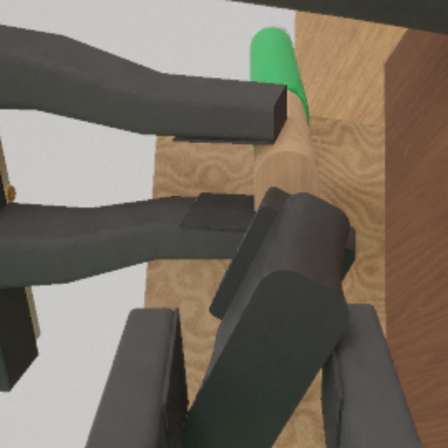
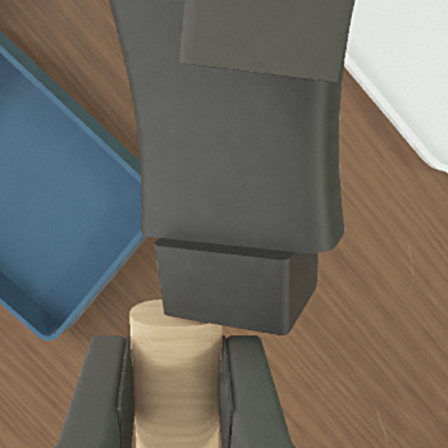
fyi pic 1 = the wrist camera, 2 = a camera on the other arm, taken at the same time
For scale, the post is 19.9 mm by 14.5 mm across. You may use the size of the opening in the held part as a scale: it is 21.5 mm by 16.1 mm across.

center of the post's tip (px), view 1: (287, 195)
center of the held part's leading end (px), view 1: (286, 258)
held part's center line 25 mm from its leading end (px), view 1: (276, 302)
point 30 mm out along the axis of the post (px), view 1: (294, 254)
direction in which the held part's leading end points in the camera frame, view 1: [0.10, -0.43, 0.90]
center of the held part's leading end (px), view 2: (241, 300)
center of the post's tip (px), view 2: (176, 312)
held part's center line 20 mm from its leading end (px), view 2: (237, 208)
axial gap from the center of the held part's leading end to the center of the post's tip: 3 mm
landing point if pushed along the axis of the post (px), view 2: (240, 312)
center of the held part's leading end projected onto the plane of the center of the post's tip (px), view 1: (286, 252)

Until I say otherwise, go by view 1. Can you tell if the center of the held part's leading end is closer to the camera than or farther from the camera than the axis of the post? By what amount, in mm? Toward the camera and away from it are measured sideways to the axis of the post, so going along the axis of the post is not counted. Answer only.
14 mm farther

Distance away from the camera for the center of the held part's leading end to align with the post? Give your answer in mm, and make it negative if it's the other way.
-14

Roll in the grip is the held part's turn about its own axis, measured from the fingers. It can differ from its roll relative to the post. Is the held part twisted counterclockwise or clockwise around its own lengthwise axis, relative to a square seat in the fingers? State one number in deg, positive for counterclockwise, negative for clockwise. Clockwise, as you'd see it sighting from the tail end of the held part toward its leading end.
-27

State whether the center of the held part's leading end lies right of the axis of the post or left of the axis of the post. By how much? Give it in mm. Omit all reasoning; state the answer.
2 mm left

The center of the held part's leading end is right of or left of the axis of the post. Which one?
left

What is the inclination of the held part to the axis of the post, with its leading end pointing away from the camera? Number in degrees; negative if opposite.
+6

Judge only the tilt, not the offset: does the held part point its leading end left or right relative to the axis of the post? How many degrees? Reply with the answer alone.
6° right

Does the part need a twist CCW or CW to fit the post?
It needs a 27° twist CCW.

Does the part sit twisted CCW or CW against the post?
It sits twisted 27° CW.
